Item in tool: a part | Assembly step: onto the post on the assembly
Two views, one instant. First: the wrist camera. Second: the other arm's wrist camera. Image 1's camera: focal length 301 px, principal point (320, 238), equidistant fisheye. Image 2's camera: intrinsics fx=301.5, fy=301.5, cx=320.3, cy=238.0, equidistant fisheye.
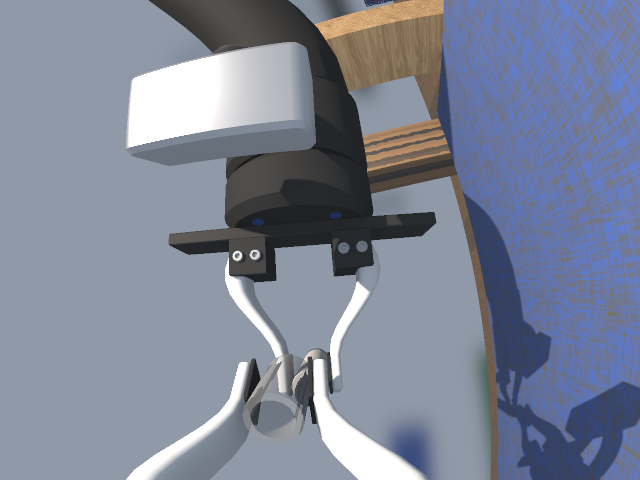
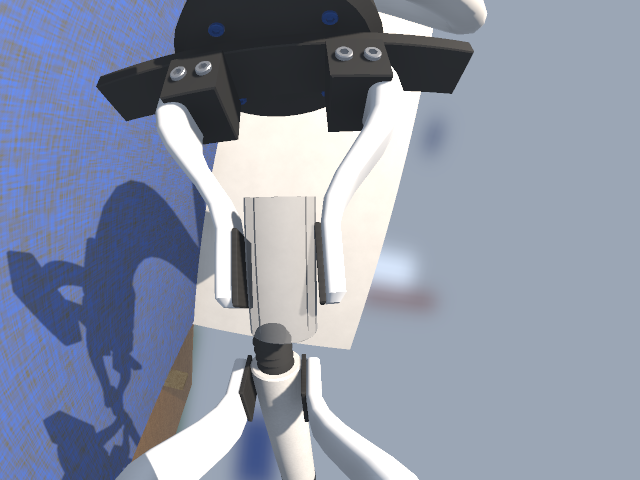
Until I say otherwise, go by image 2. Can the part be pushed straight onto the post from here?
No. Swing the part's rear end 4° to the left and 11° nearer to the camera, pivoting on its leading end. Shift the part 4 mm to the left and 11 mm further from the camera. Then guide it straight on.
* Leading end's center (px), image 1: (290, 375)
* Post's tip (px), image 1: (308, 394)
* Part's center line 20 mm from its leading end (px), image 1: (281, 398)
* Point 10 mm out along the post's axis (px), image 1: (307, 401)
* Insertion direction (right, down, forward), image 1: [0.02, 0.25, 0.97]
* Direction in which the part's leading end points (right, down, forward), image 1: [0.05, 0.06, 1.00]
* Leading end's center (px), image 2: (284, 329)
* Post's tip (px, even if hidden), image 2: (270, 331)
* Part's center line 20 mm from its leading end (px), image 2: (280, 253)
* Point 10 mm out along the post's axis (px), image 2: (266, 303)
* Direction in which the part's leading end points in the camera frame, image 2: [0.01, 0.99, 0.13]
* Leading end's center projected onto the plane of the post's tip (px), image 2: (287, 353)
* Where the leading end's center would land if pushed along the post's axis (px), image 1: (292, 371)

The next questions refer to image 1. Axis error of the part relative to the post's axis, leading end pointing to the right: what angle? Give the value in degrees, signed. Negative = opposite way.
1
